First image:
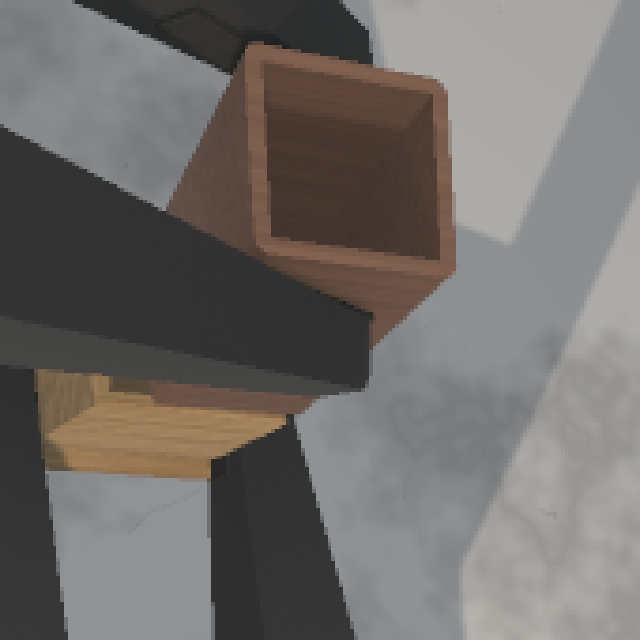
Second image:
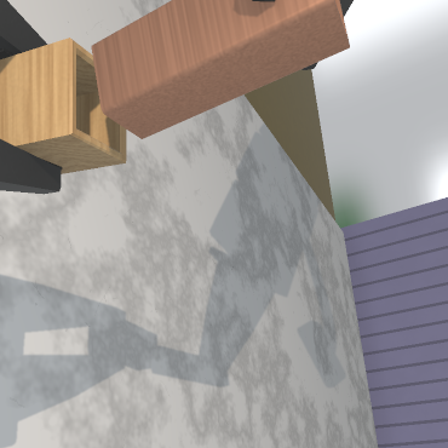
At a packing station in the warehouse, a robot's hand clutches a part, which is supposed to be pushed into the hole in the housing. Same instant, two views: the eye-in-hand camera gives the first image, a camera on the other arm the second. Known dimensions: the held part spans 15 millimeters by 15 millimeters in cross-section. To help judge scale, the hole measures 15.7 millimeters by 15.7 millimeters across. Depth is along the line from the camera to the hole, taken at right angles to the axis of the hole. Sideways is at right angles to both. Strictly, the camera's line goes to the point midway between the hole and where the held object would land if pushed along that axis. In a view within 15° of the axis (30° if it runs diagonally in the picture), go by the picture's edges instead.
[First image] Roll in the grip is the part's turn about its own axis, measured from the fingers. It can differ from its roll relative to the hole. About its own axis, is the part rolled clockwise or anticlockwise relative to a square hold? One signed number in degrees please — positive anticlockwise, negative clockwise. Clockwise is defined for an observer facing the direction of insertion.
4
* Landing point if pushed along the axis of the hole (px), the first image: (197, 351)
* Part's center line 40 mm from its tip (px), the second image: (301, 3)
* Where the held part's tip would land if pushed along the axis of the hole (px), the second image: (91, 101)
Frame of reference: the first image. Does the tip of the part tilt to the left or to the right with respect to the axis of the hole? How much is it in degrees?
Right, 12 degrees
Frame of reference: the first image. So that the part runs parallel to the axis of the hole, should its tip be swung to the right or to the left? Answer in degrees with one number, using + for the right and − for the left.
-12
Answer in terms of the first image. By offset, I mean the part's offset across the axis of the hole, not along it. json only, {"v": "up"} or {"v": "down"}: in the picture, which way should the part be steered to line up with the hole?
{"v": "up"}
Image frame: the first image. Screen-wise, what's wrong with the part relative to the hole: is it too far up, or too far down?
It's too far down on the screen.
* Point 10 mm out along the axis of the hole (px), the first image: (228, 288)
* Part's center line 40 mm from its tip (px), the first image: (333, 191)
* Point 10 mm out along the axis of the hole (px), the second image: (139, 96)
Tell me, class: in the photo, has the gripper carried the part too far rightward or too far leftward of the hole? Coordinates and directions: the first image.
It has carried it too far rightward.
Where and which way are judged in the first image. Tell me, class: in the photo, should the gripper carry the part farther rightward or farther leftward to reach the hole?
It should carry it farther leftward.
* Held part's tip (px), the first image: (226, 334)
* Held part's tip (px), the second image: (118, 94)
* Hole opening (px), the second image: (101, 105)
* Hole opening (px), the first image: (187, 315)
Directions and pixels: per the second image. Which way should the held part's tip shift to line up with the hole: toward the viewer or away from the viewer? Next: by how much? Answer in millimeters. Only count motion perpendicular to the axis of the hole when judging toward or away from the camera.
Away, 3.5 mm
